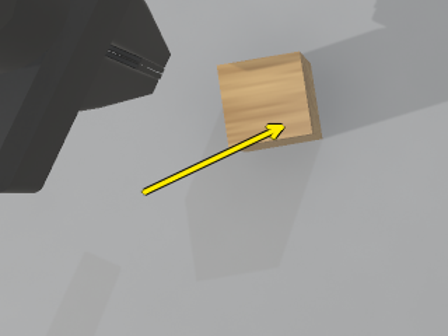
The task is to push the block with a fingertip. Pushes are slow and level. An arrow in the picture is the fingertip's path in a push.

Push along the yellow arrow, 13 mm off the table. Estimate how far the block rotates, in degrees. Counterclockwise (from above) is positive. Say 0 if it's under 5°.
48
